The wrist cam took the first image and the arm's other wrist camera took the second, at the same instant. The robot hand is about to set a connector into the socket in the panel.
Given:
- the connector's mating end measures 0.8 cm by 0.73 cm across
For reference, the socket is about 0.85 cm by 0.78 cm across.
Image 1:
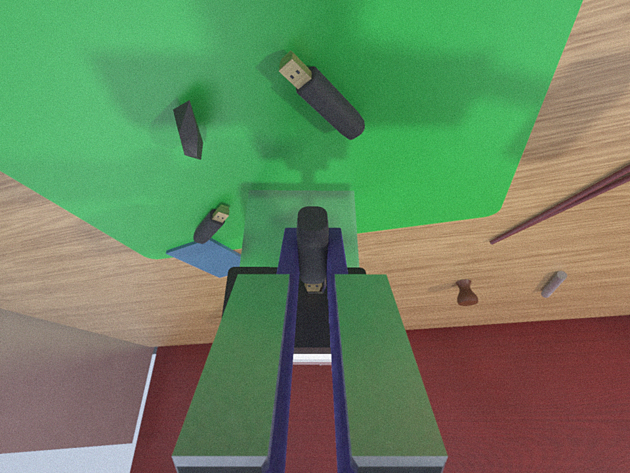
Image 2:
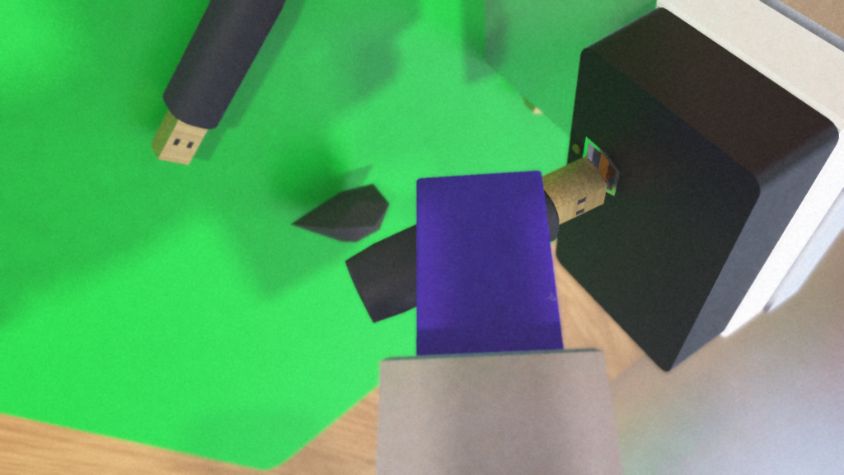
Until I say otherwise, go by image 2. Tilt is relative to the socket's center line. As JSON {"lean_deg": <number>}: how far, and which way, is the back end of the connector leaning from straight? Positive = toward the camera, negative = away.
{"lean_deg": -4}
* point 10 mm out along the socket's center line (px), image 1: (316, 276)

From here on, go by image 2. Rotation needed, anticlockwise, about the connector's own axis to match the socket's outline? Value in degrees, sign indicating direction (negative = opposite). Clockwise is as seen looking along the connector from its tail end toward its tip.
0
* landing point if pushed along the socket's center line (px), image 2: (603, 176)

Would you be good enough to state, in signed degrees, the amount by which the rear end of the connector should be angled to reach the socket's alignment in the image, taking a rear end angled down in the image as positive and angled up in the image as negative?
+6°

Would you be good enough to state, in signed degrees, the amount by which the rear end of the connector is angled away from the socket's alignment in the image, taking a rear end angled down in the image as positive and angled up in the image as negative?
-6°
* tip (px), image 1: (313, 284)
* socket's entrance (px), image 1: (315, 284)
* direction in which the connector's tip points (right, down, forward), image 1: [0.00, 0.60, 0.80]
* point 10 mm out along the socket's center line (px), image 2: (559, 193)
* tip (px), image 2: (595, 181)
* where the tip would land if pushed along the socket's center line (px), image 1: (313, 286)
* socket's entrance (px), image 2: (599, 168)

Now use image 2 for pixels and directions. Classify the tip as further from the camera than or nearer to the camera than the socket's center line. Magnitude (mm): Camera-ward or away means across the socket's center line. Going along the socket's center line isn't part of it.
0.6 mm further

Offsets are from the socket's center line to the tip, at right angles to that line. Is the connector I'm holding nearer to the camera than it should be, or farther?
It's farther than it should be.
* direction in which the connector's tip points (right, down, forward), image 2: [0.89, -0.41, 0.17]

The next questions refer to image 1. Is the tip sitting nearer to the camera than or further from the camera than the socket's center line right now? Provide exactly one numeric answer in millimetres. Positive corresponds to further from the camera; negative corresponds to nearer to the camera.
-1.1

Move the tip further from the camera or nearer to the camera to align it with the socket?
further
